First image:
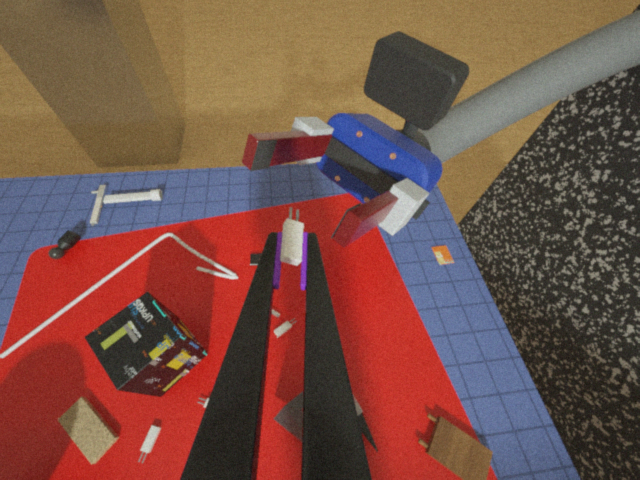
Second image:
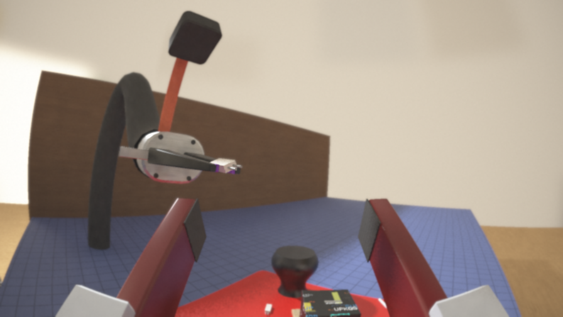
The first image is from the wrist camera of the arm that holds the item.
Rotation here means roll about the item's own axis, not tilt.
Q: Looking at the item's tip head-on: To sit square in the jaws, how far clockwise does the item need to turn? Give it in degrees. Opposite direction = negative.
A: 27

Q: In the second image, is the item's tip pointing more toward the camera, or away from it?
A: Toward
